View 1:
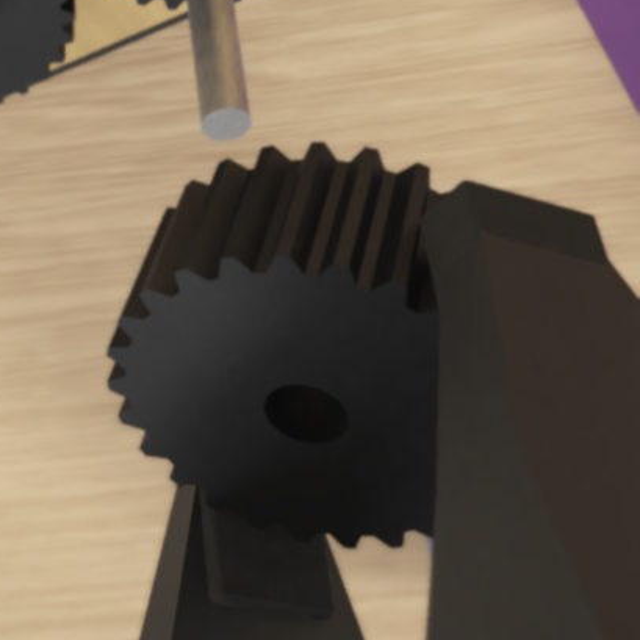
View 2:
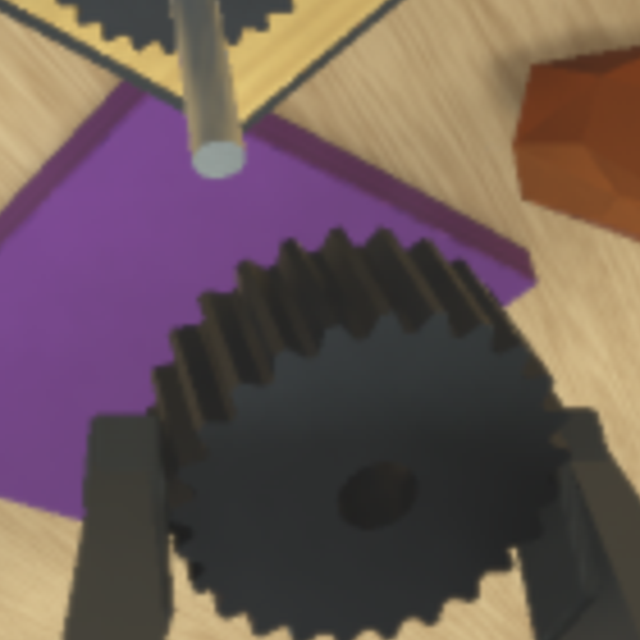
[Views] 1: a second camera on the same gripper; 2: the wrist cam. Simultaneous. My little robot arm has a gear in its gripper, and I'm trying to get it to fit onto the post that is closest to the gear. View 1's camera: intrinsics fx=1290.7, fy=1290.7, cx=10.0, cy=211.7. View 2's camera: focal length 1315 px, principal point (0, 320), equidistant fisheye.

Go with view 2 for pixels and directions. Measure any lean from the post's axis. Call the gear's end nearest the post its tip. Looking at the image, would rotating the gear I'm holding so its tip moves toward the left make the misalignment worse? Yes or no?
Yes
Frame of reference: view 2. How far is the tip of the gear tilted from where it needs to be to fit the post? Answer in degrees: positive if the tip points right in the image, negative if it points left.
-9°
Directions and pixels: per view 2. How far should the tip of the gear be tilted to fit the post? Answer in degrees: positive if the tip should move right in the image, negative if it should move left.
+9°
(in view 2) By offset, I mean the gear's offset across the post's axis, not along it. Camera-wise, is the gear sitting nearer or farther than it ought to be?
farther
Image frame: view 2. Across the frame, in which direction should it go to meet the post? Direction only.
left
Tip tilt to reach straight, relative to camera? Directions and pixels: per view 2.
22° toward the camera.
